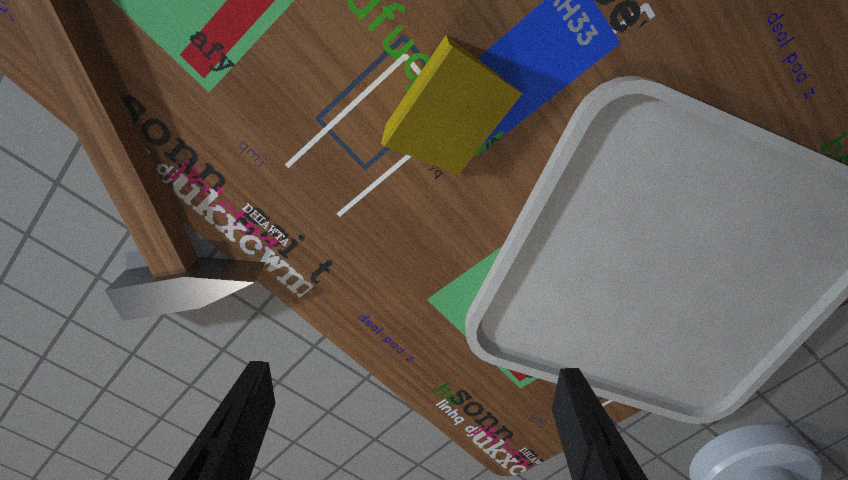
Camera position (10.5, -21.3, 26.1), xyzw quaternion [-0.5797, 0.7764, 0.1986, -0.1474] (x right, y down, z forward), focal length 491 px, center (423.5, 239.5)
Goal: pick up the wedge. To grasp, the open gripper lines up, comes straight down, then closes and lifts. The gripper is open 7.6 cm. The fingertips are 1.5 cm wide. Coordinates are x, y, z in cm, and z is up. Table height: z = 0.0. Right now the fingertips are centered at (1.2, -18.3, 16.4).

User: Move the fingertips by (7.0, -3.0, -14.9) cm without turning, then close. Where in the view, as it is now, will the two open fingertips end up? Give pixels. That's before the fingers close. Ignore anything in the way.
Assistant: (355, 24) and (520, 29)

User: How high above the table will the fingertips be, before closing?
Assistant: 1.6 cm

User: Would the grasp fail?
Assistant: Yes.

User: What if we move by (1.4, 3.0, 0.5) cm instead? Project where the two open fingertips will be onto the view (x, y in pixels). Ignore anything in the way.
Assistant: (138, 382) and (435, 388)

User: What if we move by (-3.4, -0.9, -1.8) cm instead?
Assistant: (355, 409) and (584, 414)

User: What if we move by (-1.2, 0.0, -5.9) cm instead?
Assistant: (327, 292) and (525, 297)

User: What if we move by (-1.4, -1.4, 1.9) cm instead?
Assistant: (328, 469) and (640, 475)
